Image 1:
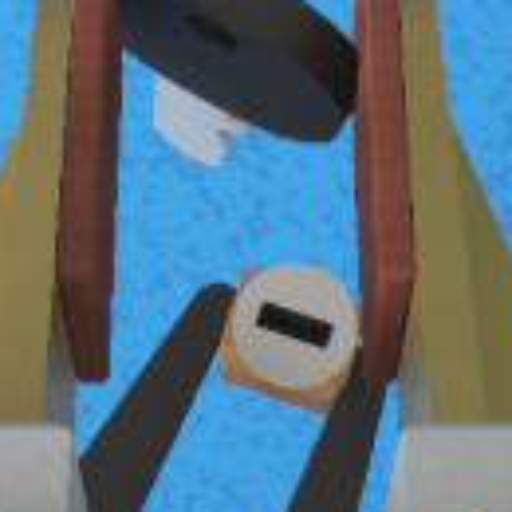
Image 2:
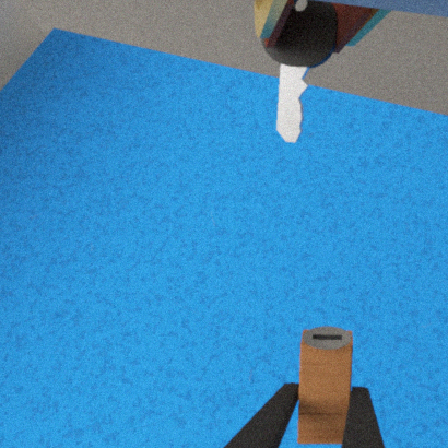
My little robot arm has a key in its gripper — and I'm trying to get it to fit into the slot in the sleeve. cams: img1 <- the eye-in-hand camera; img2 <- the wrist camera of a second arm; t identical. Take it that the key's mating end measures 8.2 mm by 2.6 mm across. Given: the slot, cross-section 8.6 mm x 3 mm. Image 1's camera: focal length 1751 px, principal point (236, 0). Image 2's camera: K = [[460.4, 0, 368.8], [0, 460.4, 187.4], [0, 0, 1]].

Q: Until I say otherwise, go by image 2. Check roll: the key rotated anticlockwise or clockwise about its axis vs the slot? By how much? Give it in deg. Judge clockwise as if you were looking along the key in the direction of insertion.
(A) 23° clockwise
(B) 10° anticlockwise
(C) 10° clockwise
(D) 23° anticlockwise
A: C

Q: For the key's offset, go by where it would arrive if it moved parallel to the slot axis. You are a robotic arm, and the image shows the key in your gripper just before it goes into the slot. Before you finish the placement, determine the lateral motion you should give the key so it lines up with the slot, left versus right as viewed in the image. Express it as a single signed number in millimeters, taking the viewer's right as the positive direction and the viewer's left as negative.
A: +12 mm

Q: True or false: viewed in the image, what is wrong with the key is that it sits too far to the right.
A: False

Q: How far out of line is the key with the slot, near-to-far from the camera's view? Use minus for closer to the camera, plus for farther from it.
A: +3 mm

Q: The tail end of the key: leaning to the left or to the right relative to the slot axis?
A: right

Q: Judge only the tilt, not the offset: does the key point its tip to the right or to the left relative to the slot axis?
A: left

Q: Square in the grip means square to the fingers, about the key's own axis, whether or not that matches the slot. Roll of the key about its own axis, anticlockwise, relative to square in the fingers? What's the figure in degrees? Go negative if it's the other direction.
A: -29
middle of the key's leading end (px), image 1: (202, 145)
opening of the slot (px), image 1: (294, 325)
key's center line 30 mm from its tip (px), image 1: (220, 38)
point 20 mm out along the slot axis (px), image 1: (304, 294)
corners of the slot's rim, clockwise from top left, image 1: (262, 300), (334, 324), (326, 350), (254, 325)
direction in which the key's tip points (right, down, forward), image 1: [-0.06, 0.32, 0.94]
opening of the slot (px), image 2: (327, 337)
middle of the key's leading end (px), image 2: (291, 141)
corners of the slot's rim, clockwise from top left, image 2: (312, 334), (342, 335), (342, 340), (312, 339)
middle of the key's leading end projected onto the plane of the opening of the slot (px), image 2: (286, 332)
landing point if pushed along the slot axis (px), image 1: (201, 272)

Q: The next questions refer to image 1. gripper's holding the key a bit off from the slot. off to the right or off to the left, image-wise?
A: to the left

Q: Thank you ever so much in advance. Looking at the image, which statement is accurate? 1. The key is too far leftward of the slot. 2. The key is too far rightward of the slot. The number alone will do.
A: 1
